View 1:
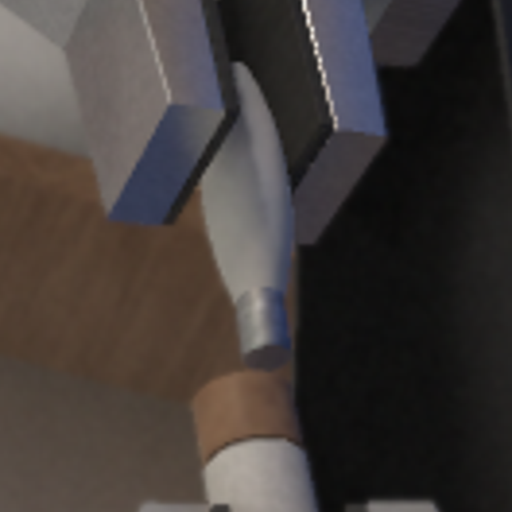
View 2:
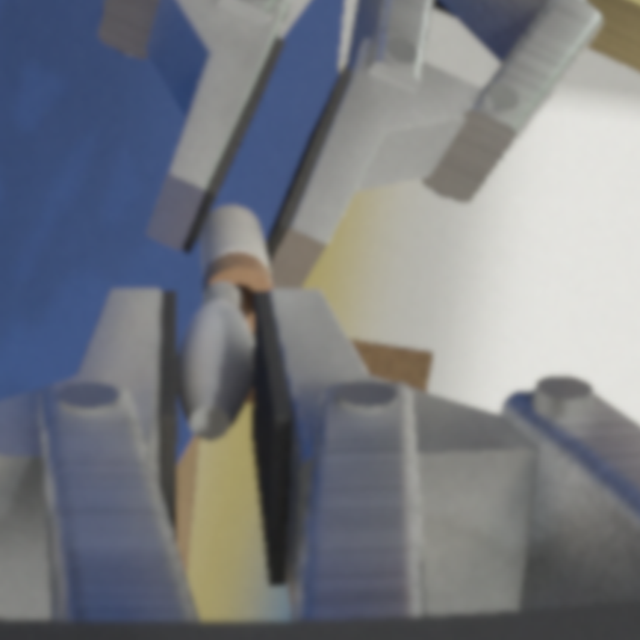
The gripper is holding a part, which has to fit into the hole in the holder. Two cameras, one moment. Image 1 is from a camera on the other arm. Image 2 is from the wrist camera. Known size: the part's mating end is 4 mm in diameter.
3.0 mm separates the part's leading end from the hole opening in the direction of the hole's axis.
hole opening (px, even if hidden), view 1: [242, 398]
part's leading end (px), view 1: [267, 358]
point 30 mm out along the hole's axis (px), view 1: [187, 114]
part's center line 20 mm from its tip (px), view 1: [242, 168]
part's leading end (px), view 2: [221, 297]
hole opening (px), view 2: [239, 301]
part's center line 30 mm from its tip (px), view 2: [210, 417]
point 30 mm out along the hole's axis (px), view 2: [254, 420]
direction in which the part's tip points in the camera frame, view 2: [0.07, -0.20, 0.98]
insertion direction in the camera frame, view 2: [0.01, -0.21, 0.98]
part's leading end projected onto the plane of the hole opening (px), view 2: [220, 288]
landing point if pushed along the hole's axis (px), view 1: [273, 389]
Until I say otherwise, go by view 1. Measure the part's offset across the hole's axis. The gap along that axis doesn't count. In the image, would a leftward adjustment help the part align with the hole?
Yes
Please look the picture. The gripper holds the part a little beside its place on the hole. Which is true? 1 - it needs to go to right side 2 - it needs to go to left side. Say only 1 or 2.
2
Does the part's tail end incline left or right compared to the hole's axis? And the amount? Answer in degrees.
right, 3°
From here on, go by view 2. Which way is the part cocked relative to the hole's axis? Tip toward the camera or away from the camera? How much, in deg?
away, 1°
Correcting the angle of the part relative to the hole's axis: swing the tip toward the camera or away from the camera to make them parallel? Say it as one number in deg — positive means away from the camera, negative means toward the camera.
-1
